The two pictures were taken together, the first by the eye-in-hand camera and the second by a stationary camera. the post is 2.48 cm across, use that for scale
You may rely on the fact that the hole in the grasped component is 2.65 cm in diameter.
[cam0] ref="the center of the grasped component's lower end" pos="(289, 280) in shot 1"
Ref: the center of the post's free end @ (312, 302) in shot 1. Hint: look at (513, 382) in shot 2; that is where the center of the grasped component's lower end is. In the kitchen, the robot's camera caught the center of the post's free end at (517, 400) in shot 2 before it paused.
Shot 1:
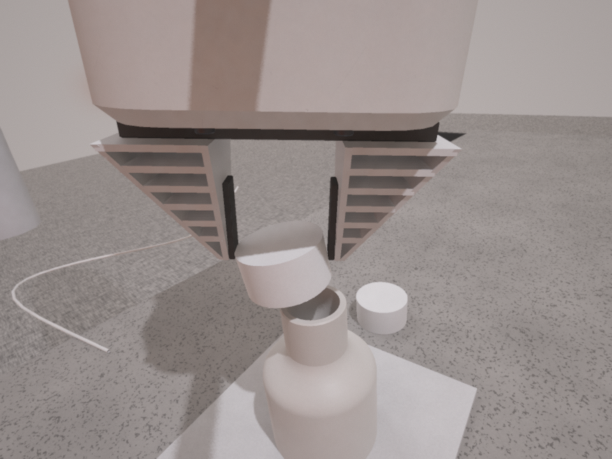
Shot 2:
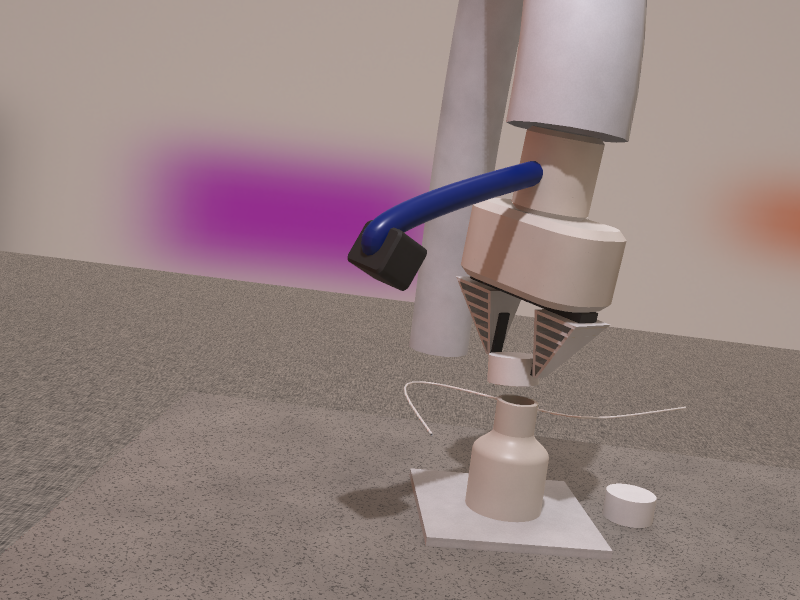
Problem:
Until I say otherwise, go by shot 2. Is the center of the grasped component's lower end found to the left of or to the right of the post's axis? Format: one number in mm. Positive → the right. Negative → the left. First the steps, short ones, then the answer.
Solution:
Bottom at (513, 382), post at (517, 400)
Gap along the axis ≈ 8.7 mm
Pushed straight on, it lands at (511, 396)
Its miss has a component of 7.3 px to the left
Scale that way ≈ 1.66 px/mm
Offset = 7.3 / 1.66 = 4.4 mm
Answer: -4.4
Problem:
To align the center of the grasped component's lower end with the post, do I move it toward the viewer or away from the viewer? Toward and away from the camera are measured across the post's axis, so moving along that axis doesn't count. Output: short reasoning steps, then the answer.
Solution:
Shot 2: bottom at (513, 382), post at (517, 400)
Shot 1: bottom at (289, 280), post at (312, 302)
Let g be the gap along the axis, d the offset away from shot 2's camera, and s the offset to the right in shot 2
s ≈ -4.4 mm
In shot 2 it looks 10.1 mm out along the axis: 0.97 g + 0.25 d = 10.1
In shot 1 it looks -7.6 mm across the axis (right is positive): -0.62 d + 0.78 s = -7.6
Solving: g = 8.7 mm, d = 6.7 mm
Answer: toward
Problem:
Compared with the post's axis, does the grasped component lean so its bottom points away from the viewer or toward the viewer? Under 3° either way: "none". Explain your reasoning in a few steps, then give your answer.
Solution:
If it were straight, the grasped component would be seen about 76° from end-on
It's seen about 81° from end-on
Its top leans 81 - 76 = 5° away from the viewer, so its bottom points toward the viewer
Answer: toward
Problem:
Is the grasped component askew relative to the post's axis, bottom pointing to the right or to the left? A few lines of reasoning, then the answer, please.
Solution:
Bottom at (513, 382)
10 mm back along its center line: (513, 366)
If it were straight, that would be at (515, 366)
The difference has a component of 1.4 px to the left
At about 1.65 px/mm, that's 1.4 / 1.65 = 0.8 mm
Its top leans asin(0.8 / 10) = 5° that way, so its bottom points to the right
Answer: right
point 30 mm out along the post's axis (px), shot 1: (305, 229)
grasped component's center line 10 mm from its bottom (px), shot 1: (283, 257)
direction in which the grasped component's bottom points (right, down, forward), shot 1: [0.21, 0.88, 0.42]
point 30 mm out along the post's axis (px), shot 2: (524, 351)
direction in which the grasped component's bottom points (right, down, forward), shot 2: [-0.04, 1.00, 0.06]
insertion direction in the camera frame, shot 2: [-0.12, 0.98, 0.15]
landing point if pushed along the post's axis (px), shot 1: (292, 300)
